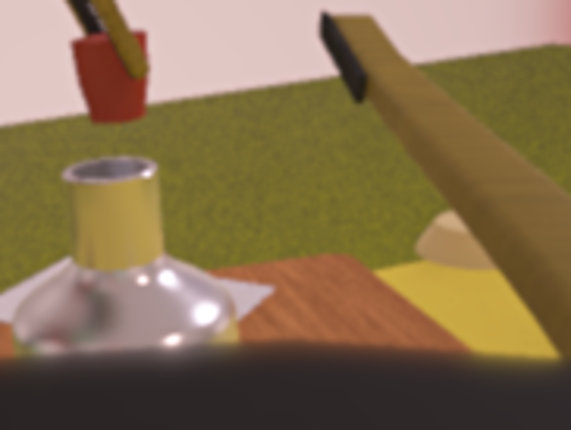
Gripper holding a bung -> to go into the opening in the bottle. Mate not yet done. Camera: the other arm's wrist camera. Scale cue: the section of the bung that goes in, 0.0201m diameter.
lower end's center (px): [118, 118]
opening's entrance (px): [109, 169]
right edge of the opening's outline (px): [148, 165]
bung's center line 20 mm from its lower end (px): [109, 47]
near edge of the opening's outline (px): [109, 179]
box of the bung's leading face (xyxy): [91, 112, 145, 124]
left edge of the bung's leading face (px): [91, 121]
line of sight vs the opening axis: 76°
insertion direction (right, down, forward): [0.10, 0.97, 0.24]
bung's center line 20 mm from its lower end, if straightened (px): [111, 46]
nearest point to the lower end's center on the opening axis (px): [105, 129]
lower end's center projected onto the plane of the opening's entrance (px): [121, 155]
